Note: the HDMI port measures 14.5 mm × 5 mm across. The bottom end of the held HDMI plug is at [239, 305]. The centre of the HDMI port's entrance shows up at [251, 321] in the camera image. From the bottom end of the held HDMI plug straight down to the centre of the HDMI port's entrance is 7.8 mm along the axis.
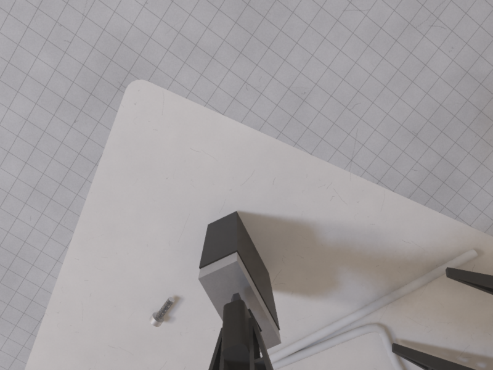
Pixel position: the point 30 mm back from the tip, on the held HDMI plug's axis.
[240, 351]

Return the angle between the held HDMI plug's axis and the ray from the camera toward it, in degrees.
34°

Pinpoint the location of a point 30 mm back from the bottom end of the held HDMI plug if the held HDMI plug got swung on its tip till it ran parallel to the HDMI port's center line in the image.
[240, 349]

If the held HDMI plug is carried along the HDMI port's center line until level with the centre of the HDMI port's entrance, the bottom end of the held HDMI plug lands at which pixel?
[239, 297]

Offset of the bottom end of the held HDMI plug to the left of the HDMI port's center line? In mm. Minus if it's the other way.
5

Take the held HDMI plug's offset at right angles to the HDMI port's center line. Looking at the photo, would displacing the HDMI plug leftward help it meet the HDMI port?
No

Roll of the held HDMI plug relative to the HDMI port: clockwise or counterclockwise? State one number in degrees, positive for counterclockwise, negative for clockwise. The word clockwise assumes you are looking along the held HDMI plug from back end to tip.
-5

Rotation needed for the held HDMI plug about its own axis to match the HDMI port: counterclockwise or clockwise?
Counterclockwise

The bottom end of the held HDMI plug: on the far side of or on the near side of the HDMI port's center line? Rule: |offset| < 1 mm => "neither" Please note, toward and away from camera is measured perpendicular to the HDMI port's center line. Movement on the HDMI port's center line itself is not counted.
Near side

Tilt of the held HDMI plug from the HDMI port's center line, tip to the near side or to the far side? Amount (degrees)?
Near side, 2°
